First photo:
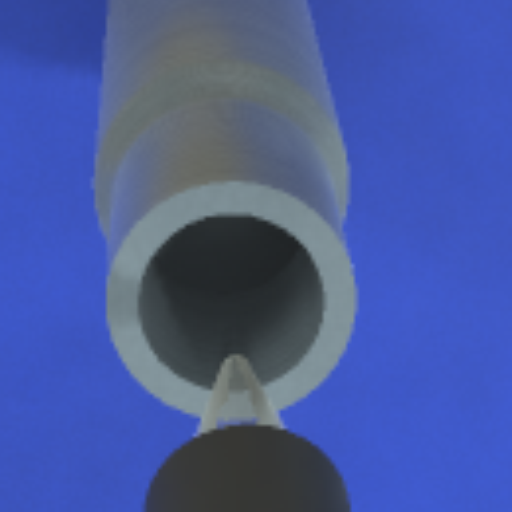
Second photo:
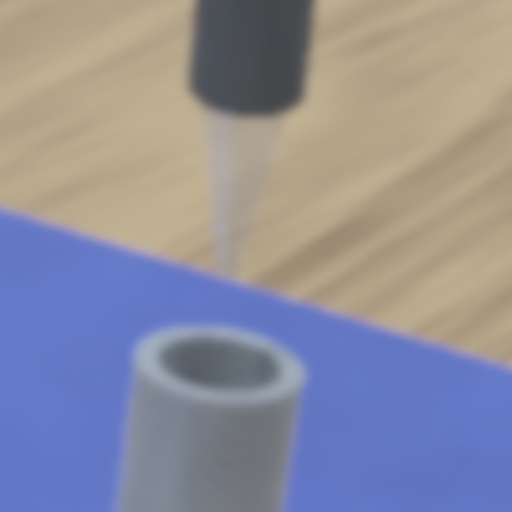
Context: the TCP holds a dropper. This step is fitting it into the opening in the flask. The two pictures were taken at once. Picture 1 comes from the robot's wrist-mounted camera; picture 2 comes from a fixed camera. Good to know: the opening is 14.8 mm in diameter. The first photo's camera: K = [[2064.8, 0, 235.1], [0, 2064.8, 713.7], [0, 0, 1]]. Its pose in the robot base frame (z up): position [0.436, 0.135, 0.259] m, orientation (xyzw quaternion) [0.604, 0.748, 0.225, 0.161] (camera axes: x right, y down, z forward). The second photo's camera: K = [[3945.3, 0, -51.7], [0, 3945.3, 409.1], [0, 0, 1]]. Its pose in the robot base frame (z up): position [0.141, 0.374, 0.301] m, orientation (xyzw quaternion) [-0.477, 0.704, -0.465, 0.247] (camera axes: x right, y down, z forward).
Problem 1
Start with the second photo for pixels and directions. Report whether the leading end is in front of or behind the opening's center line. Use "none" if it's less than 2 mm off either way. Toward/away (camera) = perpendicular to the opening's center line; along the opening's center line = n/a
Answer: none
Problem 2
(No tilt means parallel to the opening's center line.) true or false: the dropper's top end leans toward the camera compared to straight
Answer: false
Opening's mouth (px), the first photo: (231, 304)
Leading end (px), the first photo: (235, 367)
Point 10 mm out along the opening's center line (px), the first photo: (235, 353)
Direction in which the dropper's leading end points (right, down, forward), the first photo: [-0.03, -0.57, 0.82]
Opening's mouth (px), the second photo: (219, 363)
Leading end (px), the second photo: (226, 277)
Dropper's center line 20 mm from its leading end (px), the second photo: (243, 114)
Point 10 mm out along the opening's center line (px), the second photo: (230, 286)
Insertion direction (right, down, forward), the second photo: [-0.10, 0.89, 0.45]
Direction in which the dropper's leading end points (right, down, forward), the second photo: [-0.07, 0.91, 0.41]
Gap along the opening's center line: 10.7 mm
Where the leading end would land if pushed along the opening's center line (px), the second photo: (215, 361)
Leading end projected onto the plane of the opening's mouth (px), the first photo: (231, 314)
